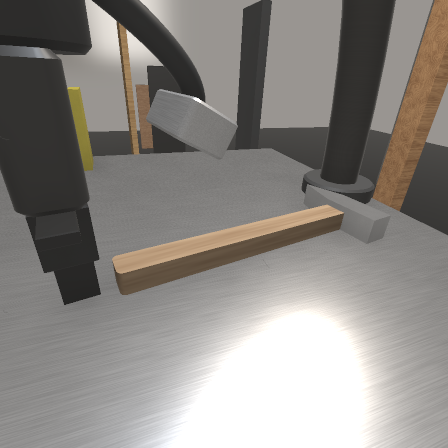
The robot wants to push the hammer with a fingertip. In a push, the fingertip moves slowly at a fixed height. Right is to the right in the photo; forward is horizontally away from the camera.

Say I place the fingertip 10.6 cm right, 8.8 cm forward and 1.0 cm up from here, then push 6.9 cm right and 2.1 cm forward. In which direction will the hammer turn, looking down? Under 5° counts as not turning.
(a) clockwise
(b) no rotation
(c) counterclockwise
c
